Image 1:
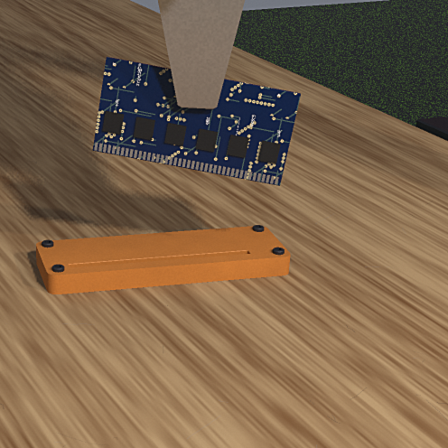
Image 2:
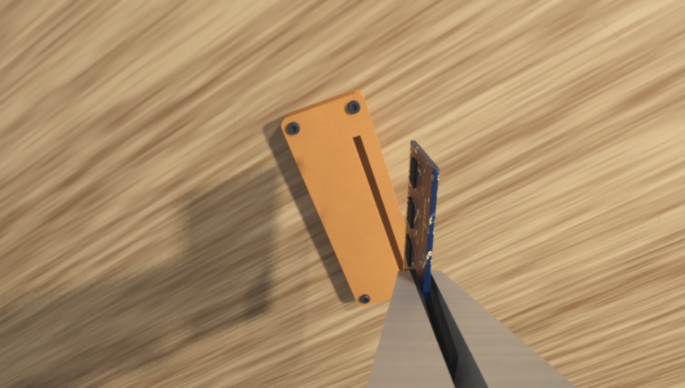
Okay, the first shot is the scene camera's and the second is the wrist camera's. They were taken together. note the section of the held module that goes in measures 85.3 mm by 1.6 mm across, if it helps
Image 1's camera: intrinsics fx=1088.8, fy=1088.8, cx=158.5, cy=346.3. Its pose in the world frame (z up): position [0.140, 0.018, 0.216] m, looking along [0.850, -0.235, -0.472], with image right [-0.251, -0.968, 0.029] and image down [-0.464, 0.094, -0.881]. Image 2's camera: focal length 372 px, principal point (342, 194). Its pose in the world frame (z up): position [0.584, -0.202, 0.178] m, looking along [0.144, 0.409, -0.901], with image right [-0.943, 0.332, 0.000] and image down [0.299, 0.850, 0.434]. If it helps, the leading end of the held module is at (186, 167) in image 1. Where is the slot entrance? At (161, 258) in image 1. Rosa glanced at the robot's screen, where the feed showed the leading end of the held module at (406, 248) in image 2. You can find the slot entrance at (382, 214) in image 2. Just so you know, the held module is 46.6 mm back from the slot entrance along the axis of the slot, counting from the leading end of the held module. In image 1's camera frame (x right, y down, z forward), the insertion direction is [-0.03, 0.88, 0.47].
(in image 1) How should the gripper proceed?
Swing the held module's rear end 8 deg to the left, pivoting on its leading end. Twist it 19 deg anticlockwise, as seen from its rear end. Move the held module 10.0 mm to the left and 4.7 mm further from the camera. Then slide it straight in.
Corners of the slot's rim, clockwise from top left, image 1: (68, 264), (247, 250), (250, 253), (70, 267)
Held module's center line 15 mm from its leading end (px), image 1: (192, 135)
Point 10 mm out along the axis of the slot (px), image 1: (161, 238)
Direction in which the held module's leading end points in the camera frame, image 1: [-0.17, 0.88, 0.44]
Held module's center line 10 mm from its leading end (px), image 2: (409, 261)
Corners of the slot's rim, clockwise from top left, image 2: (352, 138), (359, 135), (408, 277), (401, 279)
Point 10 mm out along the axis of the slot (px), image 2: (384, 224)
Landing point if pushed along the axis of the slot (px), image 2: (391, 196)
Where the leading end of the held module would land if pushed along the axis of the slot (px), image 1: (182, 263)
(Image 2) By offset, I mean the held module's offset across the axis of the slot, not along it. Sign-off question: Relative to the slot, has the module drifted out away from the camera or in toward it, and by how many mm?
In toward the camera, 8.9 mm
